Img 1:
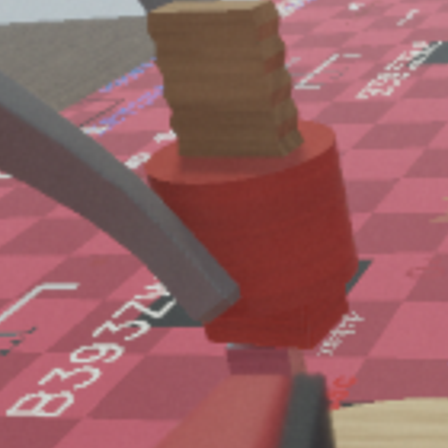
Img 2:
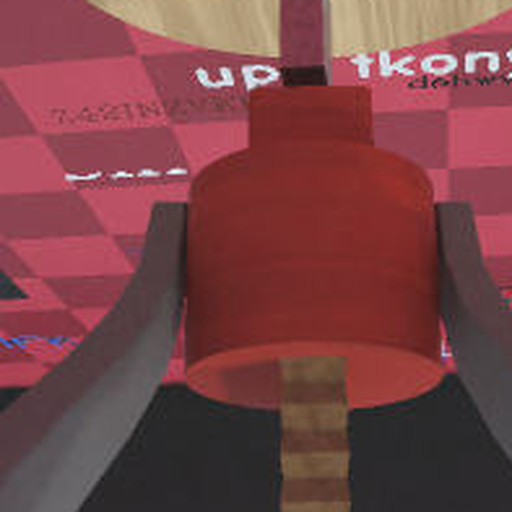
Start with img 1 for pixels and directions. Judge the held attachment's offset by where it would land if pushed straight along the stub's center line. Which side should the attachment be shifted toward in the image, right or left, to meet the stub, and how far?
Left, 4.2 mm

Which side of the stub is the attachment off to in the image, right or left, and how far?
Right, 4.2 mm

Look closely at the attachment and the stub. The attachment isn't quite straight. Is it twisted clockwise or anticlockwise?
clockwise

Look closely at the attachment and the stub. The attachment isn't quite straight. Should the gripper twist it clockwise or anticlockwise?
anticlockwise

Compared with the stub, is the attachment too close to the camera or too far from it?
Too close
